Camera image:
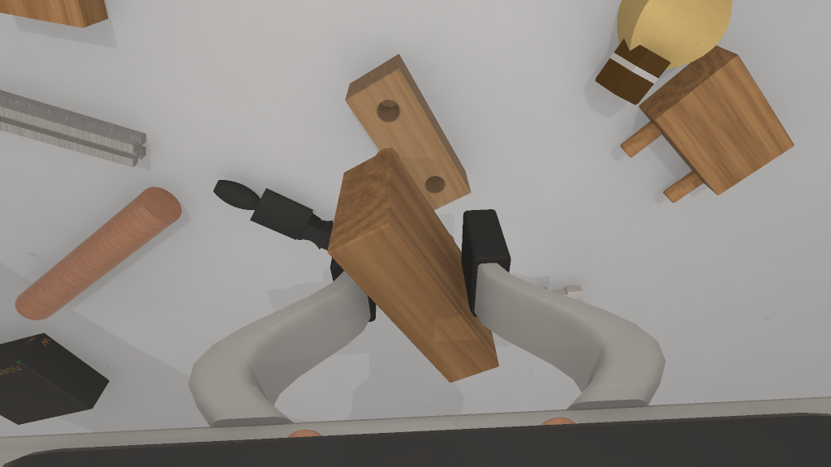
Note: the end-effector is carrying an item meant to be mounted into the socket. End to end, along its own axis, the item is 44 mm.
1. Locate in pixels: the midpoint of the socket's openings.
[413, 150]
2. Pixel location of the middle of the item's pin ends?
[417, 202]
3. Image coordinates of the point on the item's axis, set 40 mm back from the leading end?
[424, 303]
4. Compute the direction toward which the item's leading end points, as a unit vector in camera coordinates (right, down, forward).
[-0.03, -0.61, 0.79]
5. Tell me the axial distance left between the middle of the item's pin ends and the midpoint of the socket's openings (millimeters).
33 mm
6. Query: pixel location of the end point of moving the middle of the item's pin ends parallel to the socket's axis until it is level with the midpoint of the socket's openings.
[414, 150]
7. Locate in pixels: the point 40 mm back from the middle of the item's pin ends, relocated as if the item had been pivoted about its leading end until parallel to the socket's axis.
[424, 303]
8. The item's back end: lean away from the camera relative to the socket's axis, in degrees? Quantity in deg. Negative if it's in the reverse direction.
0
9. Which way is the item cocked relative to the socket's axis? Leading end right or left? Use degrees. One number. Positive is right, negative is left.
0
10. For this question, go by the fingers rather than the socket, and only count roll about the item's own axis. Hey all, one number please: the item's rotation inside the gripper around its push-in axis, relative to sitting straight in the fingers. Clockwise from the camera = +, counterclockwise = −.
-27°
